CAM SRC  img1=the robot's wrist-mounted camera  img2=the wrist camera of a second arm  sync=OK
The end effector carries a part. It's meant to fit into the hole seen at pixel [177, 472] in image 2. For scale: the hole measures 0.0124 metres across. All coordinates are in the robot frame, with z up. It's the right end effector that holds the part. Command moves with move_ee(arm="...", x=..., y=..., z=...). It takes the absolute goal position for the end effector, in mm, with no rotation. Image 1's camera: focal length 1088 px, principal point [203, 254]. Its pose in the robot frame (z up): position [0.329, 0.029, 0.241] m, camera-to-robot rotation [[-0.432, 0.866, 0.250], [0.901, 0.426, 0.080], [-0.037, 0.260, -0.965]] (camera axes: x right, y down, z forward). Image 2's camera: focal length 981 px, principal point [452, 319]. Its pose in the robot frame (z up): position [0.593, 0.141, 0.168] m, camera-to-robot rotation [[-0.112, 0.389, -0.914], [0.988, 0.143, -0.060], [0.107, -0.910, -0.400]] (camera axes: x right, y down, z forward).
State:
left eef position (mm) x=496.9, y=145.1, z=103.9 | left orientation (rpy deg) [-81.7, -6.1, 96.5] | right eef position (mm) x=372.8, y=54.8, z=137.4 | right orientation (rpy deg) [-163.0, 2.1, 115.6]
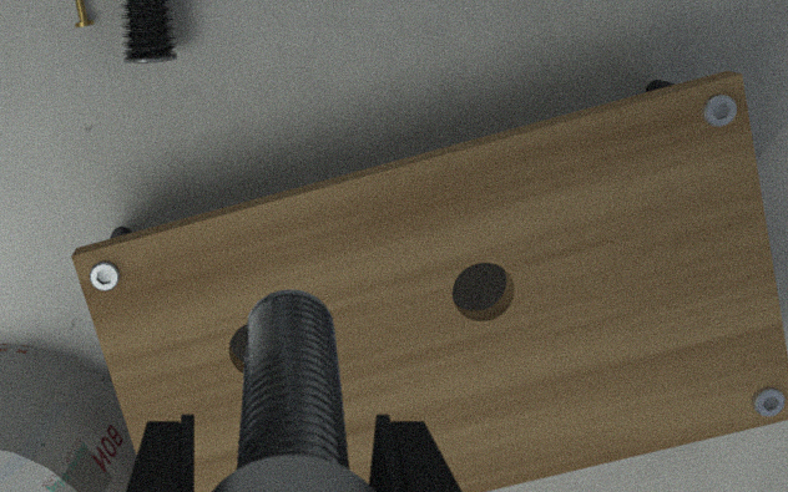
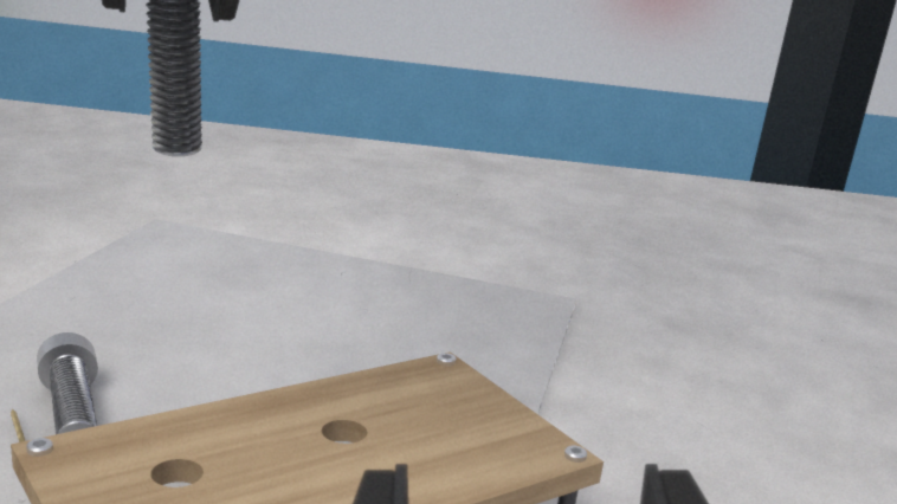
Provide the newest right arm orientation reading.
[-163.0, 2.1, 115.6]
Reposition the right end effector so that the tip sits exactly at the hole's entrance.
move_ee(arm="right", x=400.9, y=65.1, z=64.8)
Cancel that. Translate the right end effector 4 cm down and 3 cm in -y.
move_ee(arm="right", x=372.8, y=24.8, z=97.4)
